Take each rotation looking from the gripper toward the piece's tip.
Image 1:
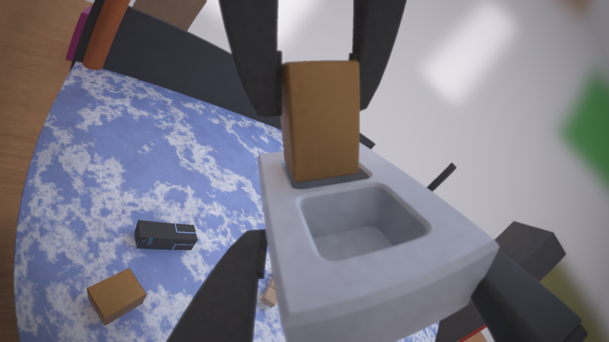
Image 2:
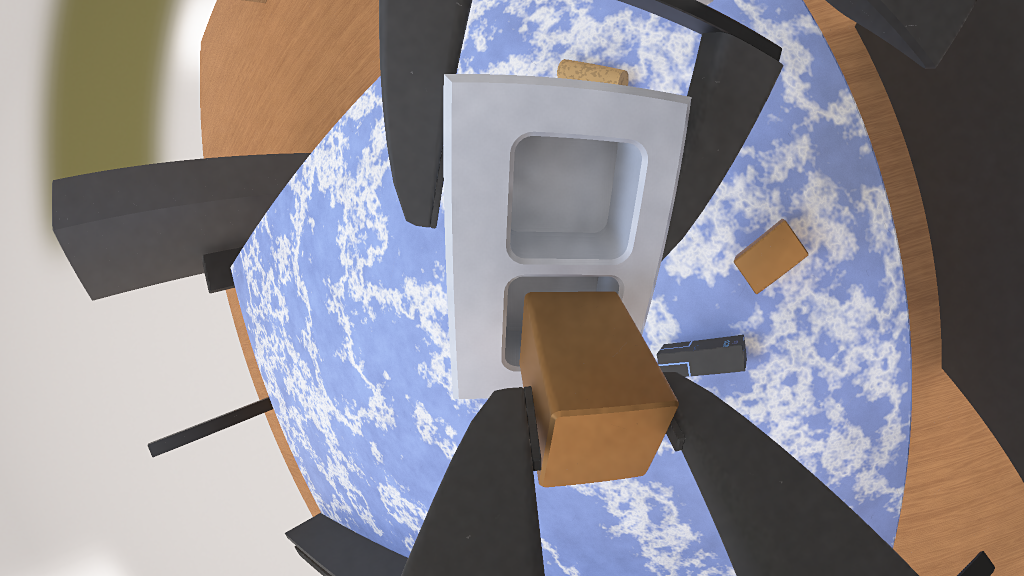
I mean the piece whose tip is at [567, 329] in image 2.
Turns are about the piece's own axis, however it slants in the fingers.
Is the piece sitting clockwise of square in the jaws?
yes
